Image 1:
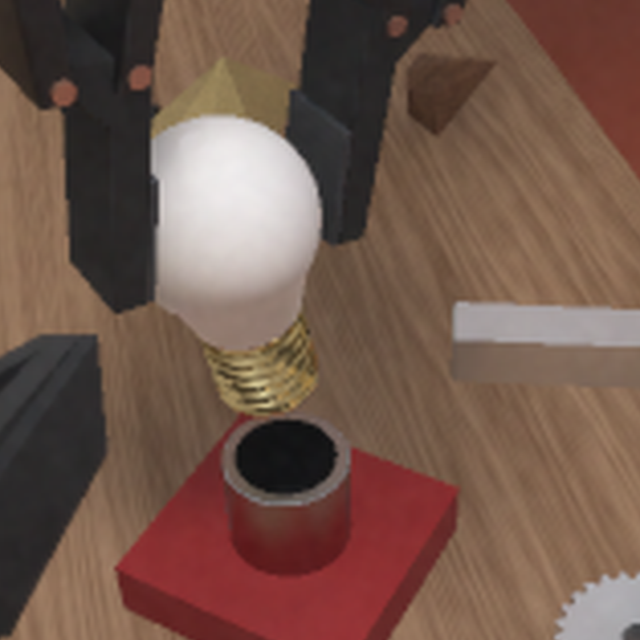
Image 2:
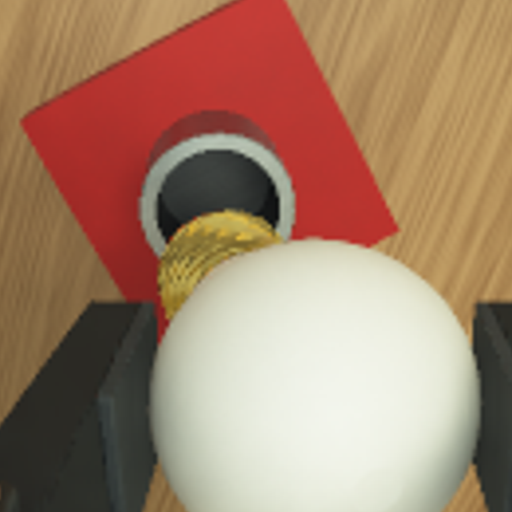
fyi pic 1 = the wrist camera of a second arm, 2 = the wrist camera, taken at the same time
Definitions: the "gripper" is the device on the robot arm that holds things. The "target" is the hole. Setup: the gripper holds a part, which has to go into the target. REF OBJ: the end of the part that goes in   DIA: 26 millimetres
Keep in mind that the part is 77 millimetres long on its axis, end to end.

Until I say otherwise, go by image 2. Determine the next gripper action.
Swing the part's rear end 10.8° left, pivoting on its leading end. Move the part 1 mm right and 6 mm towards the camera. Then push it straight in.
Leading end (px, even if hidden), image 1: (269, 379)
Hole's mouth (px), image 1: (285, 455)
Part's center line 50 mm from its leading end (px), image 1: (222, 234)
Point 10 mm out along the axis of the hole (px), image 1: (284, 428)
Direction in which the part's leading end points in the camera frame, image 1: [0.12, 0.69, 0.72]
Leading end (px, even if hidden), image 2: (221, 273)
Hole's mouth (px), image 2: (218, 210)
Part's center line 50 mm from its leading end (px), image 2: (304, 390)
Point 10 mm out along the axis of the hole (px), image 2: (220, 223)
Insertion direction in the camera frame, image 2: [-0.14, -0.30, 0.94]
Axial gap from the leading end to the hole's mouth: 22 mm
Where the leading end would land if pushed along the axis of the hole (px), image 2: (217, 237)
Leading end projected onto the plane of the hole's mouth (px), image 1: (274, 441)
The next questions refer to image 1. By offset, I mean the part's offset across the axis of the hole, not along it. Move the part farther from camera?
No
